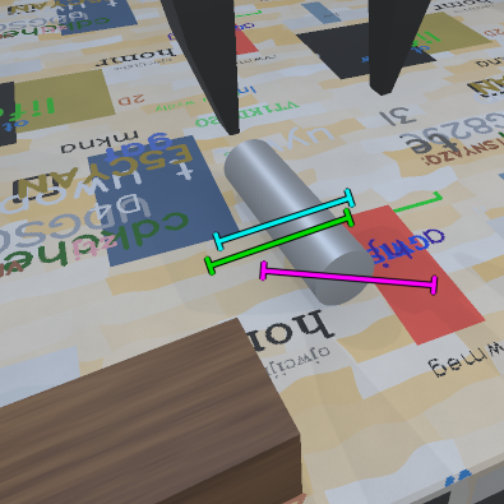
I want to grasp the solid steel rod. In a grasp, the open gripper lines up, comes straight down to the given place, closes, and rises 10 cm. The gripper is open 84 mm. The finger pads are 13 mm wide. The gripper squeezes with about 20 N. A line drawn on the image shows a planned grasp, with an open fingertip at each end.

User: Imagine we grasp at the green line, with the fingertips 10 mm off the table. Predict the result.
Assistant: It's held firmly, and lifts cleanly.
